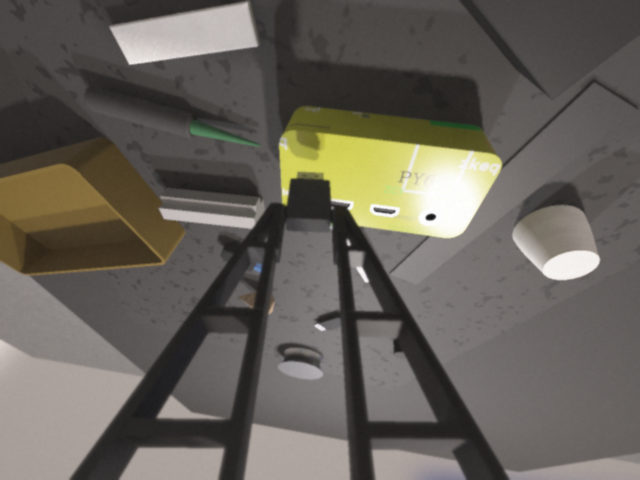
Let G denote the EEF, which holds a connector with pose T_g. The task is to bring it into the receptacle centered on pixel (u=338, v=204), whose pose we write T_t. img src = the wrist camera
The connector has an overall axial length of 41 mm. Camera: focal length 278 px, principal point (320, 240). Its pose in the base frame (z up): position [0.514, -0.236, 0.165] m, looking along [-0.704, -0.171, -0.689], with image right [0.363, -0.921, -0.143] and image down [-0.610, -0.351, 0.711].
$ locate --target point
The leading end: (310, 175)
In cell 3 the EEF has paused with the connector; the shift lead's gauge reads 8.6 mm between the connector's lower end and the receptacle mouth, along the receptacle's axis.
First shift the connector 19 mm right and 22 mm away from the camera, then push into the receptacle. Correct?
Not yet. Swing the connector's back end 7.8 degrees left and 4.3 degrees away from the camera, pivoting on its leading end. Then make that move, and guide it straight in.
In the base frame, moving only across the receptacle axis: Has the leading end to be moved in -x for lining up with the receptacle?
yes
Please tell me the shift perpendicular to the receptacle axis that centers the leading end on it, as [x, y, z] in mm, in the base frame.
[-17.3, -23.3, 0.0]
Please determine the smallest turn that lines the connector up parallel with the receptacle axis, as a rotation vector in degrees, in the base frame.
[-7, -6, 0]
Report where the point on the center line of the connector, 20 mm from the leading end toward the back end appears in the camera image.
(309, 197)
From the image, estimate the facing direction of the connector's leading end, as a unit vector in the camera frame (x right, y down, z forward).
[0.00, -0.68, 0.73]
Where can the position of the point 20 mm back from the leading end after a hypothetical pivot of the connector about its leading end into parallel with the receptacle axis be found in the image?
(303, 198)
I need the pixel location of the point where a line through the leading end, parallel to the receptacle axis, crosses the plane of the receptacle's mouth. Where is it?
(313, 166)
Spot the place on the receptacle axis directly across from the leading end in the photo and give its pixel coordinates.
(337, 213)
